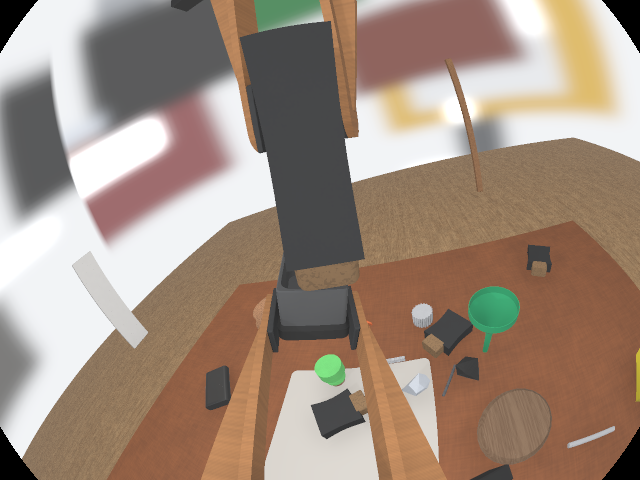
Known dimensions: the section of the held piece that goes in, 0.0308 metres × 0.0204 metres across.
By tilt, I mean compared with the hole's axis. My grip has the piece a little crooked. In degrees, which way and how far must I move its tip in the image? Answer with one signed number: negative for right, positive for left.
8.3°

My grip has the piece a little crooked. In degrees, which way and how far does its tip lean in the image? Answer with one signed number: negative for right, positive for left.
-8.3°

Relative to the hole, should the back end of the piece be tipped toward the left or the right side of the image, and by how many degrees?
Toward the right side, 8.3 degrees

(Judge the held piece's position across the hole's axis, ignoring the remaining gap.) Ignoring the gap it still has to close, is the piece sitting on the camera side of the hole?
Yes

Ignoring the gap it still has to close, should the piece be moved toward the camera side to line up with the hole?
No

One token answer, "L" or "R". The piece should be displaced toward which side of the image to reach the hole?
L

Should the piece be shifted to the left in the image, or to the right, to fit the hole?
It should be shifted to the left.

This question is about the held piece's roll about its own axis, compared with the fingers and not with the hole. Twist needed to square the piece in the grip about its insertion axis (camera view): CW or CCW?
CW

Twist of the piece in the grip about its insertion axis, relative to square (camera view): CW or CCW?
CCW
